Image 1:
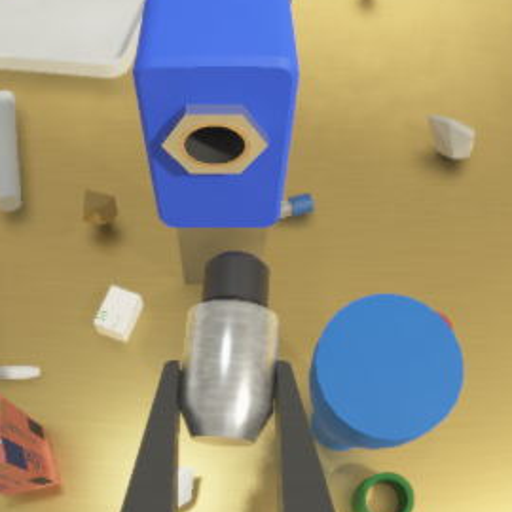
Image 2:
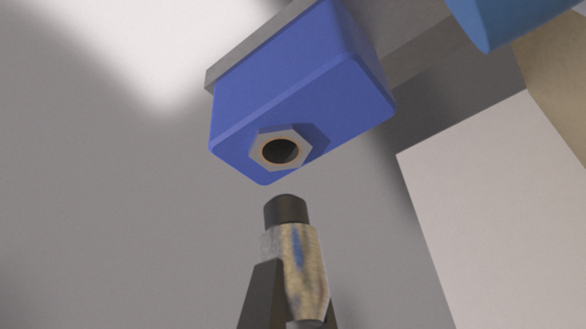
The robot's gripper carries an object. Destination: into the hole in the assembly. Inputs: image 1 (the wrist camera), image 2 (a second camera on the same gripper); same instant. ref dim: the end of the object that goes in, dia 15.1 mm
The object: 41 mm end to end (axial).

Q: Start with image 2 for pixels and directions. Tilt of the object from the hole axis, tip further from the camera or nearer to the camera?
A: nearer

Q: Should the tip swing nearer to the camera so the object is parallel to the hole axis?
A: no

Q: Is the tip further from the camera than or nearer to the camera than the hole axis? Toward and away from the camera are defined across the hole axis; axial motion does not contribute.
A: nearer

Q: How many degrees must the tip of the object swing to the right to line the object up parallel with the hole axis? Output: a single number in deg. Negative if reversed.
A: 3

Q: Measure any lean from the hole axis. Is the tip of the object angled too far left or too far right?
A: Too far left
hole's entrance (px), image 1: (214, 145)
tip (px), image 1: (237, 261)
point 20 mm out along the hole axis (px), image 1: (213, 212)
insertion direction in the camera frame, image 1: [0.00, -0.84, 0.54]
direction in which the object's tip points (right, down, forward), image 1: [0.08, -0.84, 0.53]
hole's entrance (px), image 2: (280, 151)
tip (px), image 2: (284, 202)
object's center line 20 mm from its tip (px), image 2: (291, 255)
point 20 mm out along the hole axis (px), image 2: (283, 189)
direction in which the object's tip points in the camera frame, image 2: [-0.12, -0.79, 0.60]
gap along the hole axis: 30.7 mm
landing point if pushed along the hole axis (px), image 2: (280, 139)
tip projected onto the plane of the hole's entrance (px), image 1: (236, 156)
